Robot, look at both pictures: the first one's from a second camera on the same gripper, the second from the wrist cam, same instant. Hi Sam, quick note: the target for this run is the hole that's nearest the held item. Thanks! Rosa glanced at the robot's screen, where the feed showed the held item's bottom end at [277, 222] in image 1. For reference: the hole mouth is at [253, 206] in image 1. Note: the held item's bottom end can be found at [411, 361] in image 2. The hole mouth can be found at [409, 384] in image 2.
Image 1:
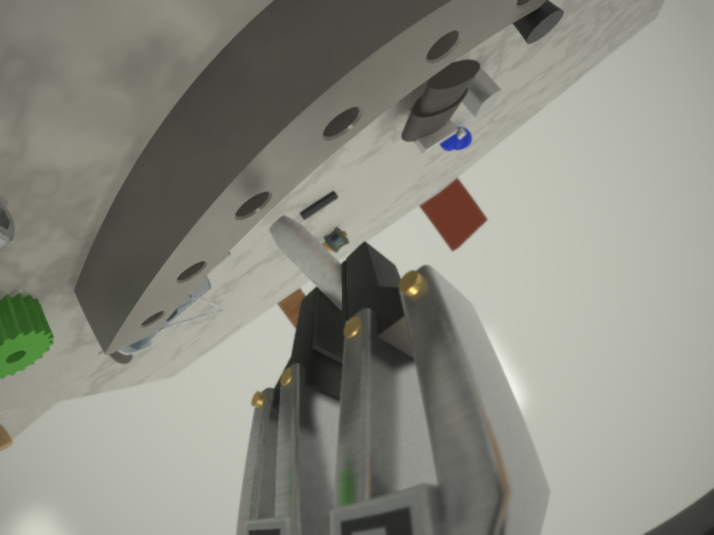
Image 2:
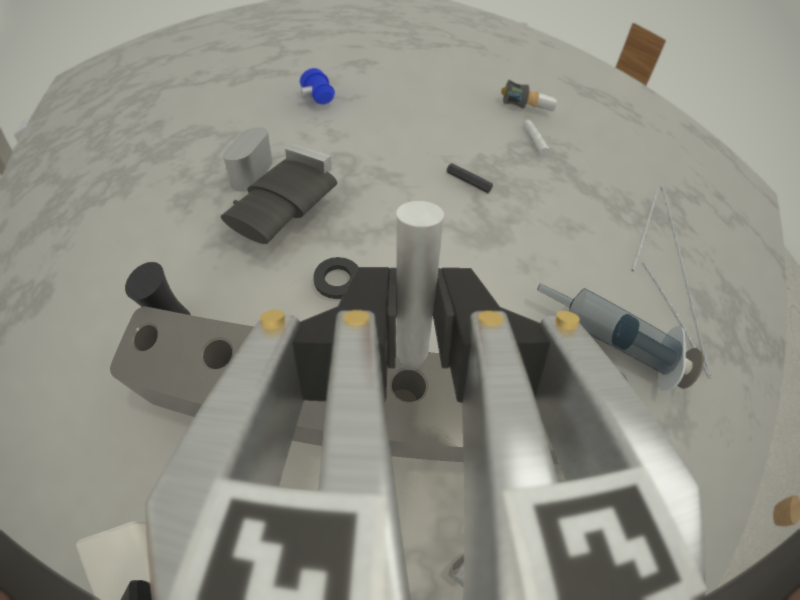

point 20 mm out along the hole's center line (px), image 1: [292, 262]
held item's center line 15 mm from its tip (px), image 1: [312, 258]
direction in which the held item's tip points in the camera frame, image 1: [-0.70, -0.71, -0.09]
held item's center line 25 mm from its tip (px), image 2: [414, 309]
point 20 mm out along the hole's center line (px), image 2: [418, 360]
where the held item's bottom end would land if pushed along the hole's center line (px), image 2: [408, 369]
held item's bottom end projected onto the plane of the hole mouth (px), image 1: [264, 204]

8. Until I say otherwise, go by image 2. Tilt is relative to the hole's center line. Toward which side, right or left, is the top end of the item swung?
left

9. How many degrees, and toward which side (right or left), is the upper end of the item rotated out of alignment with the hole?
8° to the left

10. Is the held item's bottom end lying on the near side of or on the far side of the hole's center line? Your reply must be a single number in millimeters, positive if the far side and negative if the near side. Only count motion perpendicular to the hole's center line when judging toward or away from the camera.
5.1

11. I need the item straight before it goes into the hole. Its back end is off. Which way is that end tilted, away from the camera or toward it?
Away from the camera.

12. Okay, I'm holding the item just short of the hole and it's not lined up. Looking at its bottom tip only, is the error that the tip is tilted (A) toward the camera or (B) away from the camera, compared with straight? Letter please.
A

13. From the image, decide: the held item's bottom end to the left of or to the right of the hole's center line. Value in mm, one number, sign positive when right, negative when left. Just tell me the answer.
-1.7

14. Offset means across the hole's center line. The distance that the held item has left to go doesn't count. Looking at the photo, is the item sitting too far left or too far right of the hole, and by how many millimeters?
Too far left, 1.7 mm
